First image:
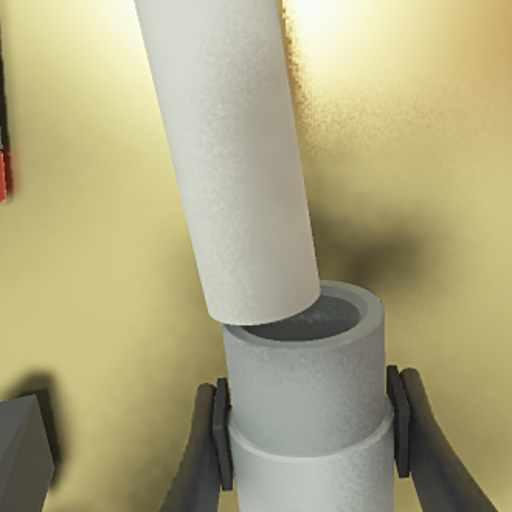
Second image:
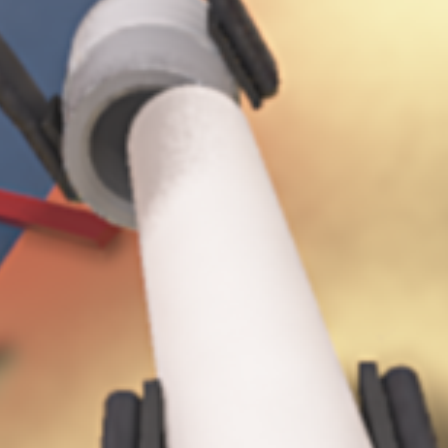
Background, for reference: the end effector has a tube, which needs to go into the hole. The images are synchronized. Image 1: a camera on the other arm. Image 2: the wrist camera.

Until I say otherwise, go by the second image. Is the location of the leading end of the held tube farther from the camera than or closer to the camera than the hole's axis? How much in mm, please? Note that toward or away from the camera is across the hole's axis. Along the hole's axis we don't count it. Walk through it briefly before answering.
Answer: The second image: tip at [190, 146], hole at [150, 152]
The first image: tip at [264, 298], hole at [302, 311]
Let g be the gap along the axis, d the offset away from the second image's camera, and s the offset to the right in the second image
s ≈ 6.7 mm
In the second image it looks -1.2 mm out along the axis: 0.37 g + 0.93 d - 0.04 s = -1.2
In the first image it looks 2.8 mm out along the axis: 0.91 g + 0.36 d + 0.22 s = 2.8
Solving: g = 2.2 mm, d = -1.9 mm
Answer: 1.9 mm closer

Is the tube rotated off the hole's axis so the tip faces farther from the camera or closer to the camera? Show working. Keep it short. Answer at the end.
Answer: If it were straight, the tube would be seen about 22° from end-on
It's seen about 20° from end-on
Its rear end leans 22 - 20 = 2° closer to the camera, so its tip points farther from the camera
Answer: Farther

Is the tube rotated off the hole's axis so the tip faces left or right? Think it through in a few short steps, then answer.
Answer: Tip at [190, 146]
50 mm back along its center line: [221, 271]
If it were straight, that would be at [193, 285]
The difference has a component of 27.4 px right
At about 7.45 px/mm, that's 27.4 / 7.45 = 3.7 mm
Its rear end leans asin(3.7 / 50) = 4° that way, so its tip points left
Answer: Left

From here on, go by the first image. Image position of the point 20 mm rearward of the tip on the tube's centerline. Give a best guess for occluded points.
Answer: [242, 190]

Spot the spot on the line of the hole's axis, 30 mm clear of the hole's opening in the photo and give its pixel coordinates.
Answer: [289, 140]

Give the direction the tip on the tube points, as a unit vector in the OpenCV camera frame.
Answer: [0.16, 0.86, 0.49]

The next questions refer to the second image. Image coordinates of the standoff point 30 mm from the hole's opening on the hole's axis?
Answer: [146, 227]

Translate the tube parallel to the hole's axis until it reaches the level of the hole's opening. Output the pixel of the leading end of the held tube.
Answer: [190, 141]

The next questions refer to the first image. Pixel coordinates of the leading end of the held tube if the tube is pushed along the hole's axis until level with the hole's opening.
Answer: [265, 309]
